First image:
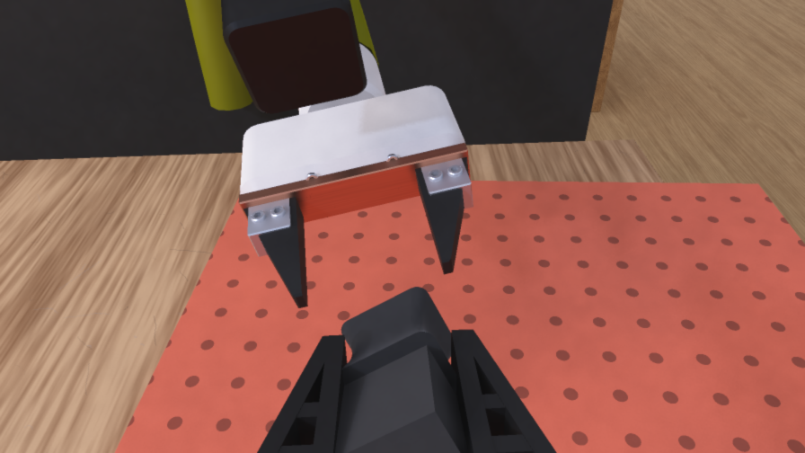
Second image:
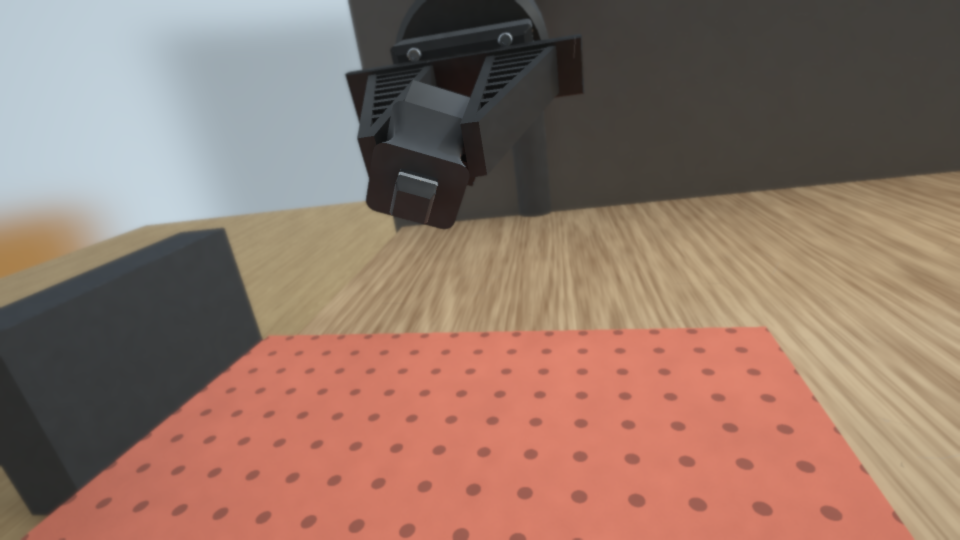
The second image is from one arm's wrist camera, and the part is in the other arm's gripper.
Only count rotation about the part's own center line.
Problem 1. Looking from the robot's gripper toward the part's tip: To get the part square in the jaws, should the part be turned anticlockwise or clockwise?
Clockwise
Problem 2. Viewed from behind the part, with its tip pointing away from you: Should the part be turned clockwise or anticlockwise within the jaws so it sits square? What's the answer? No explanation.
Clockwise
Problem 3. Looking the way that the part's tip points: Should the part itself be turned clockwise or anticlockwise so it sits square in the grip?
Clockwise
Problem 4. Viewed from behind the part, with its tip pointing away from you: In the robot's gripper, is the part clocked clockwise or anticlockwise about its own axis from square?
Anticlockwise
